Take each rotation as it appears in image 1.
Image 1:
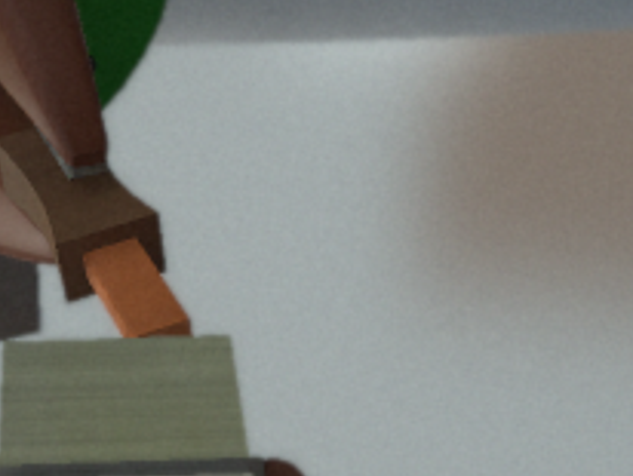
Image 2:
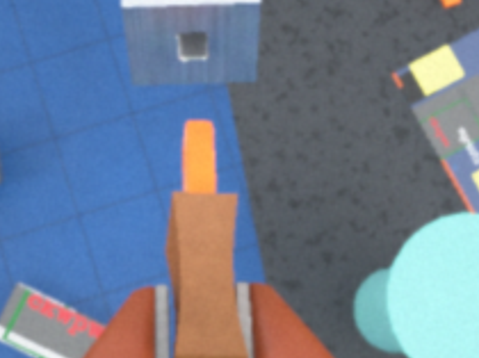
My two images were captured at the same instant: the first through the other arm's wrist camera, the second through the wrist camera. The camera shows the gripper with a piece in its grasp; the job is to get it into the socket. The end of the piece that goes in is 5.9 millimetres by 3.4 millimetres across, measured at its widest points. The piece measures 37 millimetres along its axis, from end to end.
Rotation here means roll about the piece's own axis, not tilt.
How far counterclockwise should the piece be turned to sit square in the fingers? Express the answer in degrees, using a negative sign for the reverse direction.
-7
